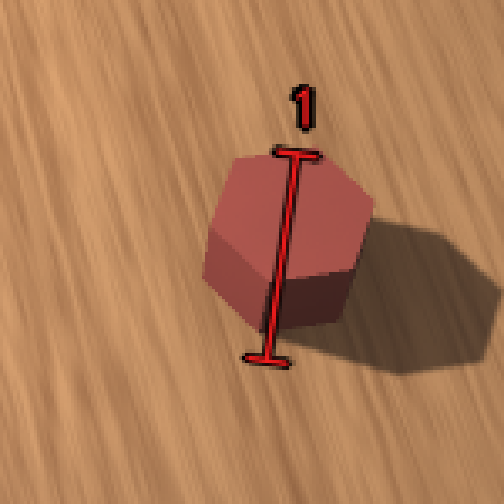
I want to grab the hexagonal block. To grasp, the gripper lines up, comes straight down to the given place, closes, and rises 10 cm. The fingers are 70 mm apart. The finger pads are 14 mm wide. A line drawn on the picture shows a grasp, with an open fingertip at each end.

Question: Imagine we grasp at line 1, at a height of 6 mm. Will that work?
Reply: Yes.
